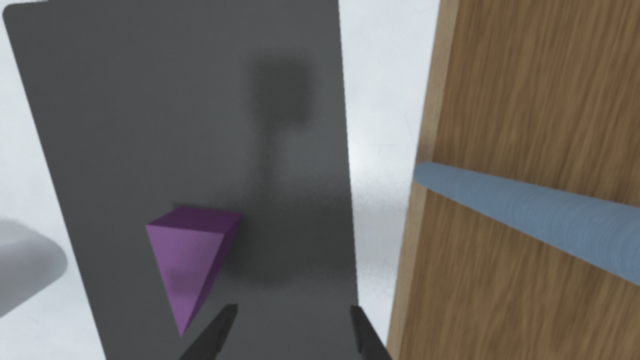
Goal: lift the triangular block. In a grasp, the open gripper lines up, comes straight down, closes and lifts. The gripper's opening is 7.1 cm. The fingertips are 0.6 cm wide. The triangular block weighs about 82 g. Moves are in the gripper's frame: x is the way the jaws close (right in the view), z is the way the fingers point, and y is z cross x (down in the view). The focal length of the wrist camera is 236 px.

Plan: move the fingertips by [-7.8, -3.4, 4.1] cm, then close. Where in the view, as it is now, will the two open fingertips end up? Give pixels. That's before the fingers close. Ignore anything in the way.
[151, 228] and [244, 230]

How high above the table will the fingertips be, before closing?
1.8 cm

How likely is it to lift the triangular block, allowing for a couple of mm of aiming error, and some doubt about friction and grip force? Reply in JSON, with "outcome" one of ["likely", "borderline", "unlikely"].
{"outcome": "likely"}

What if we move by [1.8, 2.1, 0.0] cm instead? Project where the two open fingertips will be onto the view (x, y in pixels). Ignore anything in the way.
[266, 336] and [375, 338]

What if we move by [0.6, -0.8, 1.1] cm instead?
[252, 284] and [357, 286]
